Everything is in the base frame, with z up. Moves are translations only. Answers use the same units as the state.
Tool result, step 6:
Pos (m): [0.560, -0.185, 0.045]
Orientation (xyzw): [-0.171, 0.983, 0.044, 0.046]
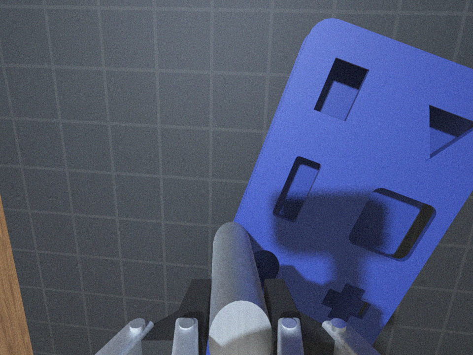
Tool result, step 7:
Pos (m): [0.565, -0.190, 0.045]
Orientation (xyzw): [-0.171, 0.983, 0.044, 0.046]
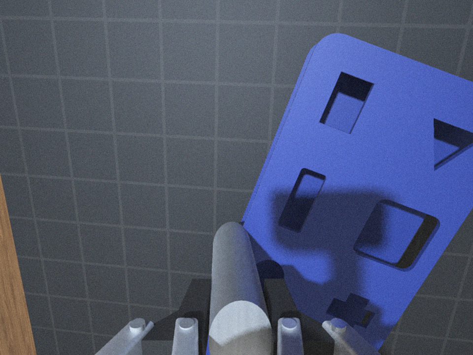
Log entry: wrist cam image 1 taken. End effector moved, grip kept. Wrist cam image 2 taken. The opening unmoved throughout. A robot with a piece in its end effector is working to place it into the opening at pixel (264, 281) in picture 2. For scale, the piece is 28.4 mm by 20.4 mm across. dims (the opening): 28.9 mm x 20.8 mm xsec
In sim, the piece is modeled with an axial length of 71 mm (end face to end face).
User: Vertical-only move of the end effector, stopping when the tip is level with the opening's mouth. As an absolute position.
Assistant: [0.565, -0.190, 0.043]

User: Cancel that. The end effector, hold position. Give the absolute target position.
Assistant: [0.565, -0.190, 0.045]

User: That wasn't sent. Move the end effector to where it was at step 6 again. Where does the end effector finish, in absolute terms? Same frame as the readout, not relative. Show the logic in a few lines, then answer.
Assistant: Now at [0.565, -0.190, 0.045]
Move by [-0.005, 0.005, 0.000]
x: 0.565 - 0.005 = 0.560
y: -0.190 + 0.005 = -0.185
z: 0.045 + 0.000 = 0.045
Answer: [0.560, -0.185, 0.045]
